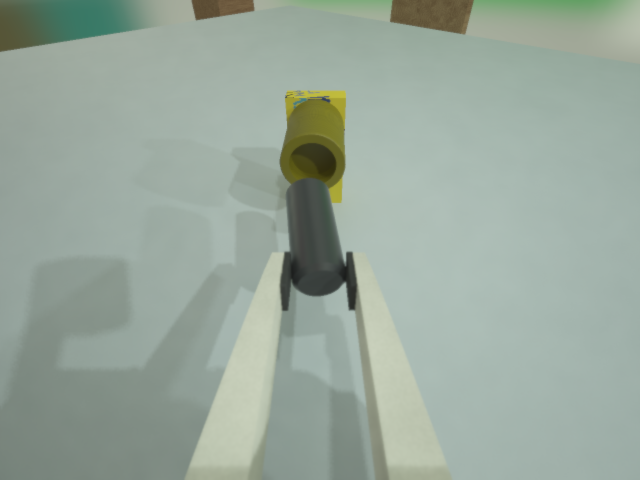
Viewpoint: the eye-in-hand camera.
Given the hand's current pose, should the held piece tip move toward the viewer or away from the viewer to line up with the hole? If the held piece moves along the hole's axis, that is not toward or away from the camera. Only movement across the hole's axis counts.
toward
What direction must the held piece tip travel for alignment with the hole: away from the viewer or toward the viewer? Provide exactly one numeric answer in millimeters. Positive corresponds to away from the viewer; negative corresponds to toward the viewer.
-6.0
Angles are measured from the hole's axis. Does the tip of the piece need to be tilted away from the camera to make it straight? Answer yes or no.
yes
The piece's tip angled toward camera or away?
toward
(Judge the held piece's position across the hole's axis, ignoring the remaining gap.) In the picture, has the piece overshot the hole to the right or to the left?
It has overshot to the left.
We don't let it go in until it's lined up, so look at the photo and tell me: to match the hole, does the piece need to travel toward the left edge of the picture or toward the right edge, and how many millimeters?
Toward the right edge, 1.3 mm
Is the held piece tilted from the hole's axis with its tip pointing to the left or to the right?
left
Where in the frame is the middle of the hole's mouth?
(312, 165)
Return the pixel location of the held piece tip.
(307, 193)
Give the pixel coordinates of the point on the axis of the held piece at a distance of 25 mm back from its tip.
(312, 231)
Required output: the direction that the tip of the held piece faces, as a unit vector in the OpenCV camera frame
[-0.12, -0.74, 0.66]
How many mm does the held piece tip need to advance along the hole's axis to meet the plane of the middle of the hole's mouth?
15.7 mm
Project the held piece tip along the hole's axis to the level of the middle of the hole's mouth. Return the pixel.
(309, 175)
